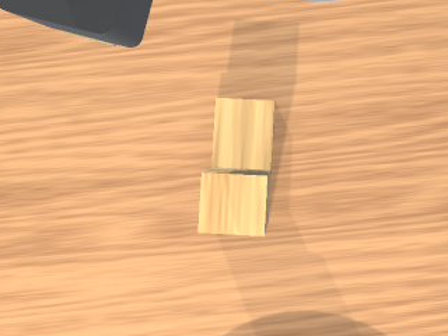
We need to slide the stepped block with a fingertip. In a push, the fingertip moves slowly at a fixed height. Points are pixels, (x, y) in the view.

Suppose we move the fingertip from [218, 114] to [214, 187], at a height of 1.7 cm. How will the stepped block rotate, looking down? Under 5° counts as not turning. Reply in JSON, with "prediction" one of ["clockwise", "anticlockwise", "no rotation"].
{"prediction": "anticlockwise"}
